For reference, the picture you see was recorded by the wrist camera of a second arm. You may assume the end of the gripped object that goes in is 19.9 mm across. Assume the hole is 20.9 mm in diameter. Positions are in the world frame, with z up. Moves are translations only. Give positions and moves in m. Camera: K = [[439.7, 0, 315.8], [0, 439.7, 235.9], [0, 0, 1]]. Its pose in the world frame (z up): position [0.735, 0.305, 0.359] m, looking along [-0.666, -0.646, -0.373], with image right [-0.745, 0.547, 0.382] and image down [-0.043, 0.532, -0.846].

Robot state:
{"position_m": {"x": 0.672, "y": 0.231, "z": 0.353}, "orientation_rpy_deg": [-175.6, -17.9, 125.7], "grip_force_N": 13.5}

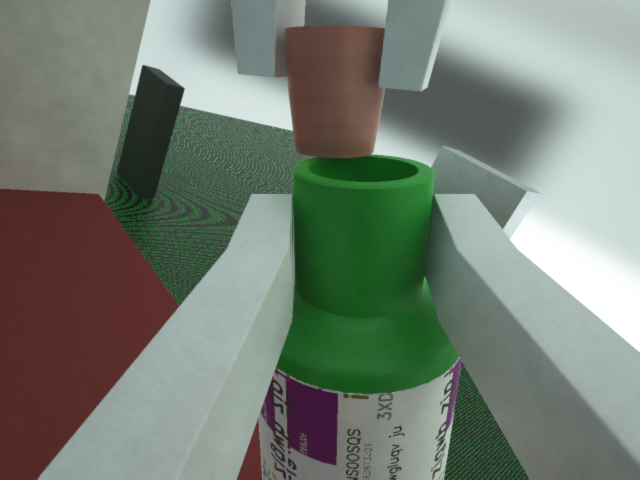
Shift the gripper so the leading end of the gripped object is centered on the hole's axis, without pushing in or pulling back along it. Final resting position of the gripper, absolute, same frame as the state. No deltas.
{"x": 0.677, "y": 0.245, "z": 0.355}
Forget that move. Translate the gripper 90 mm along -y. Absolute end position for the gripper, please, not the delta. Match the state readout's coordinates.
{"x": 0.672, "y": 0.141, "z": 0.353}
